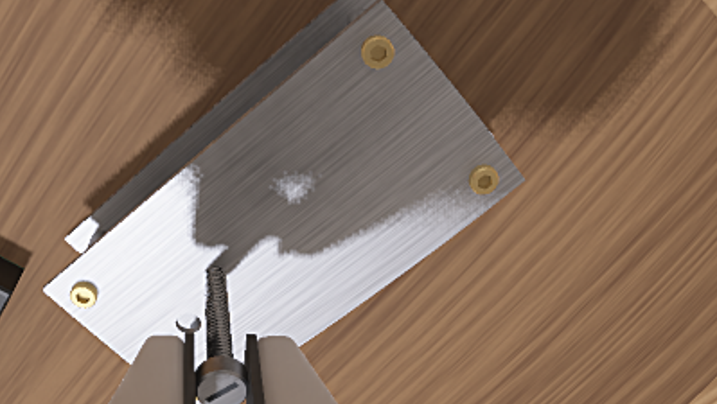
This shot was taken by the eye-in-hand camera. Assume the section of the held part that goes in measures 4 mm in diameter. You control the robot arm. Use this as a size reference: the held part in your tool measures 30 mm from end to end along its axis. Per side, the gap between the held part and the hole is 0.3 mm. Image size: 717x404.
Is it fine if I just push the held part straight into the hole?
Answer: No. Swing the held part's tail end 5° left, pivoting on its tip. Move the held part 3.6 mm left and 11.2 mm away from the camera. Then slide it straight in.

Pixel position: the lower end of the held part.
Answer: (215, 274)

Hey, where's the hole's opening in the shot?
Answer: (188, 323)

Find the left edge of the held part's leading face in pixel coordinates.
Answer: (203, 273)

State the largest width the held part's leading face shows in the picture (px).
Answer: 23 px

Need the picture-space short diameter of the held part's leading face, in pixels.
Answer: 19 px

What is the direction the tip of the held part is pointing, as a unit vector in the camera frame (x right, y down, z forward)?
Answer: [0.00, -0.42, 0.91]

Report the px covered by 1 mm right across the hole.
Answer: 5.6

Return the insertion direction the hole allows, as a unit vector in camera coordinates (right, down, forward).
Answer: [0.08, -0.41, 0.91]

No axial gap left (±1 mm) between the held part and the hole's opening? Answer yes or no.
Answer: yes

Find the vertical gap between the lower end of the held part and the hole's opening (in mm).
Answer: 0.3 mm

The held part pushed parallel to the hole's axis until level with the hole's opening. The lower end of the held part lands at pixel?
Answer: (215, 273)

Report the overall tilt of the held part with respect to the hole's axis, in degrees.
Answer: 5°
